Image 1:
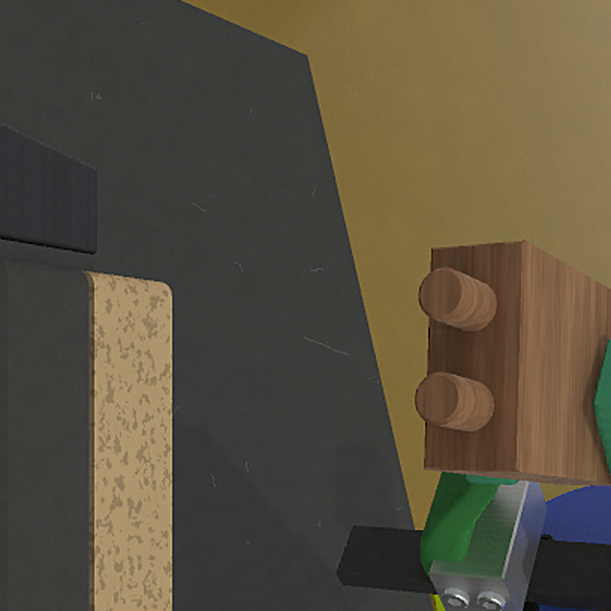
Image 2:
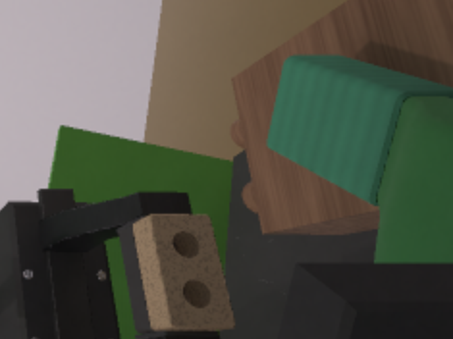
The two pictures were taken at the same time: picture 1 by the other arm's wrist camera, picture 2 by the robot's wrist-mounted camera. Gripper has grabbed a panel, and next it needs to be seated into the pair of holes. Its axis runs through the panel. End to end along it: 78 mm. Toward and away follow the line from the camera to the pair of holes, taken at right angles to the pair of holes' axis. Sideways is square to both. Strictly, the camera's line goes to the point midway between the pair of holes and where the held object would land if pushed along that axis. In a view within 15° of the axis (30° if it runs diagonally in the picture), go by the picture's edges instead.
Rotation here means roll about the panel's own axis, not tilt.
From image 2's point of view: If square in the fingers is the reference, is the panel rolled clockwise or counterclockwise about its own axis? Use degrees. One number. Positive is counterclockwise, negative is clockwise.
-1
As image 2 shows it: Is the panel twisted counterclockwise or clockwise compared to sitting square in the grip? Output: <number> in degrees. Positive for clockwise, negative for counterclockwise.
+1
